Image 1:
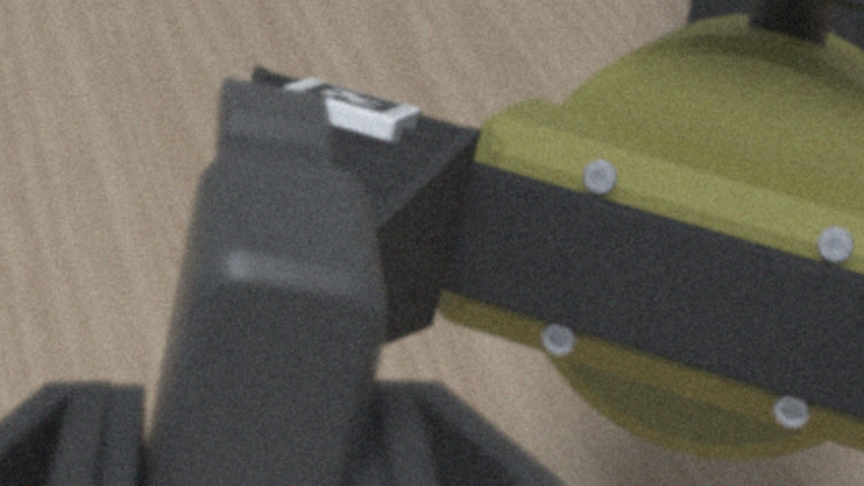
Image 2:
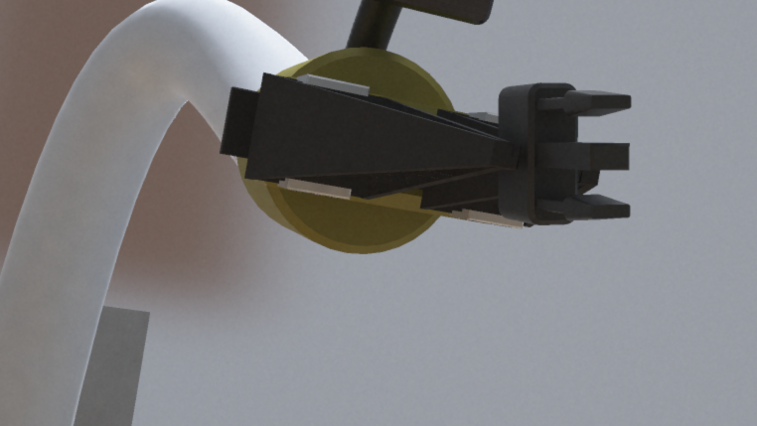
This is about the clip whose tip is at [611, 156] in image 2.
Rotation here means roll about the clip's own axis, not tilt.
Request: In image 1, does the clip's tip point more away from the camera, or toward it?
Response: Away
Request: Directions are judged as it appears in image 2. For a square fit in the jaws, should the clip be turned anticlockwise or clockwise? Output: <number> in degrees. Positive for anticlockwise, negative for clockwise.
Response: -11
